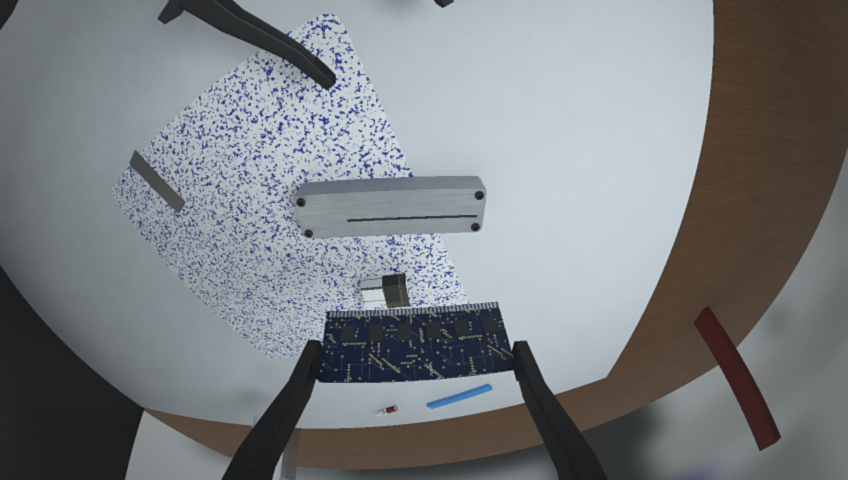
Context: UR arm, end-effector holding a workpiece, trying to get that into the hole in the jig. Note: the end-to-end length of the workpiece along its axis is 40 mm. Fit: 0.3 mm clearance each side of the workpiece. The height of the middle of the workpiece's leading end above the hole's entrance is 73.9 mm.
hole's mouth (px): (412, 217)
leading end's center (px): (412, 308)
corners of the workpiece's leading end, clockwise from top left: (331, 310), (493, 301), (493, 303), (331, 312)
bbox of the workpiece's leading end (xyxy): [331, 301, 493, 312]
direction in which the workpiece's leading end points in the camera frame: [-0.08, -0.66, 0.75]
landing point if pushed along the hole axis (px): (407, 226)
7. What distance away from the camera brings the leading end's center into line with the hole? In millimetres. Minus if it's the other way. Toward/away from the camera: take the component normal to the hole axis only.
-6.6
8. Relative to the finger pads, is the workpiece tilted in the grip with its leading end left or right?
left
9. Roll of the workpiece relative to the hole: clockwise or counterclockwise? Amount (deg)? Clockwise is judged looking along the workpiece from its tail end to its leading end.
counterclockwise, 1 deg
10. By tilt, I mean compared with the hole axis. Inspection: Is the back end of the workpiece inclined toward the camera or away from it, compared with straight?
The back end is inclined 3° away from the camera.
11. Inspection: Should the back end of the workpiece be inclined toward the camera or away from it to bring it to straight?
The back end should be inclined 3° toward the camera.
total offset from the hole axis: 7.5 mm
